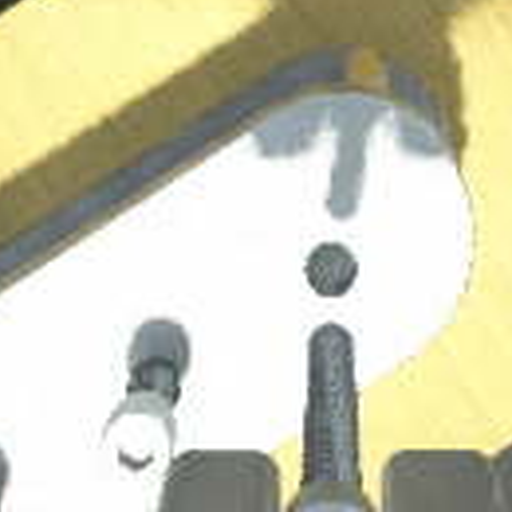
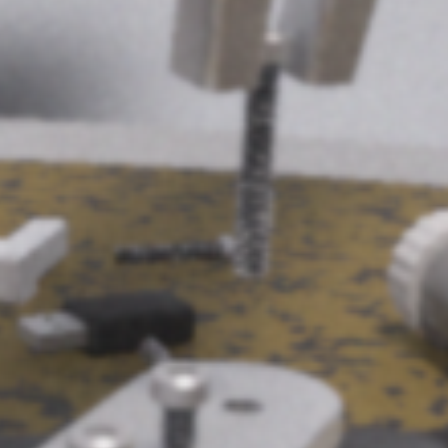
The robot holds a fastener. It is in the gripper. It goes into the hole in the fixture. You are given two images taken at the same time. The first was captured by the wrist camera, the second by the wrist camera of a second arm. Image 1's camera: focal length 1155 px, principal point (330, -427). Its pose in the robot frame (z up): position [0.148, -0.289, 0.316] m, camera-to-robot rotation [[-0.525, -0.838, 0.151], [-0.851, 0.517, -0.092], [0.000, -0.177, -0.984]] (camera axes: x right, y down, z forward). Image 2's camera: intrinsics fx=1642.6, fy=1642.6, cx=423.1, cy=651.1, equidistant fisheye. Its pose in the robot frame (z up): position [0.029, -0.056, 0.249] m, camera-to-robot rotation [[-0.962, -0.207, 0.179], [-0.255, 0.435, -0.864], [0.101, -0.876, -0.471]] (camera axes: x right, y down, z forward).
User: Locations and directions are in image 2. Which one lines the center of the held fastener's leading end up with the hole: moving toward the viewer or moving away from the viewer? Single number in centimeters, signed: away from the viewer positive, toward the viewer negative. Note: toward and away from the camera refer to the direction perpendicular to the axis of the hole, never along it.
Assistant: 0.0
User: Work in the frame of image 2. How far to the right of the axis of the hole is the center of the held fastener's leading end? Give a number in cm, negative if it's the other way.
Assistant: 0.0
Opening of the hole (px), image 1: (331, 270)
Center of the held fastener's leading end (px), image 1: (331, 346)
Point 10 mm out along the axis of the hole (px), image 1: (331, 309)
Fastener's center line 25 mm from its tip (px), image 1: (331, 498)
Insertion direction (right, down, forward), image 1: [0.00, 0.18, 0.98]
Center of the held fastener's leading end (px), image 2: (249, 272)
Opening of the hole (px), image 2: (242, 406)
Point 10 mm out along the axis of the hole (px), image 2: (246, 338)
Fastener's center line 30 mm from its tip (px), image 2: (264, 54)
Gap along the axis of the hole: 1.9 cm
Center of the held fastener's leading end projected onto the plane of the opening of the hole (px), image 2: (240, 405)
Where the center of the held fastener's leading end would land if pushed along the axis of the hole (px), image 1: (331, 265)
